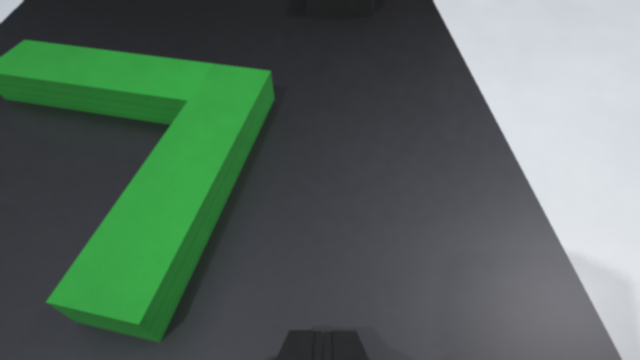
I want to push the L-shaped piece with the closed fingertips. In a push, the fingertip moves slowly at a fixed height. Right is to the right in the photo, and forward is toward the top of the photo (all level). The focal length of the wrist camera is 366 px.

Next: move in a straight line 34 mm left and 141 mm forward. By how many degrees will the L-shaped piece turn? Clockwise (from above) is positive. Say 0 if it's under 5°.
-9
